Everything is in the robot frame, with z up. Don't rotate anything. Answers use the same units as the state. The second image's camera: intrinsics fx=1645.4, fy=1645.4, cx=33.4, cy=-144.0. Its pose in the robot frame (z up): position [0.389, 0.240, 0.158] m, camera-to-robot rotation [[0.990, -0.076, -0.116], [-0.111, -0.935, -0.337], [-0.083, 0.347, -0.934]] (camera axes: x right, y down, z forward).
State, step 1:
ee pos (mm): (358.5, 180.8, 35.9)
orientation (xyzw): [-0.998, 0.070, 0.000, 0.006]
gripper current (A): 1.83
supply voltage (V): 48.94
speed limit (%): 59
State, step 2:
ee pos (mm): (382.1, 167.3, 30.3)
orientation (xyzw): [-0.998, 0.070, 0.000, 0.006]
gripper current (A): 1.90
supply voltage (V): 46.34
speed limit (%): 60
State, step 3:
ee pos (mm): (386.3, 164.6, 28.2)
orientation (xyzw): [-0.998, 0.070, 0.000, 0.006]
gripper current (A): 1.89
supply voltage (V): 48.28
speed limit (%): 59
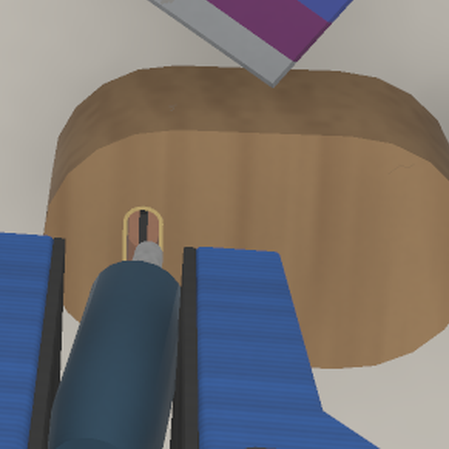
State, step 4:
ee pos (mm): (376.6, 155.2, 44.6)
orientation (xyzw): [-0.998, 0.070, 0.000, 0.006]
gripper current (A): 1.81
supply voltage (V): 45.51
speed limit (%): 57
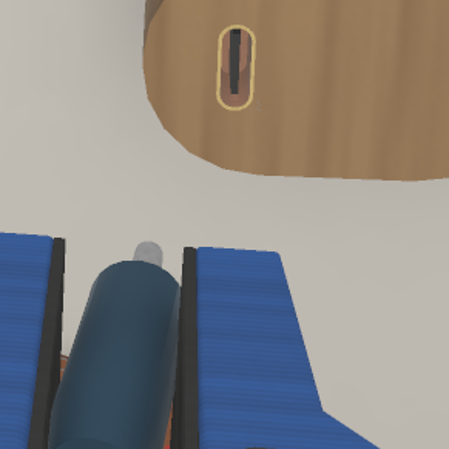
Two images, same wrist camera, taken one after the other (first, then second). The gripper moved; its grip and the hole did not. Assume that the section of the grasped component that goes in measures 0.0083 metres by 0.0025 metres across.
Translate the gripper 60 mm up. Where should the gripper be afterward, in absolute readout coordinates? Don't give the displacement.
(376.6, 155.2, 104.6)
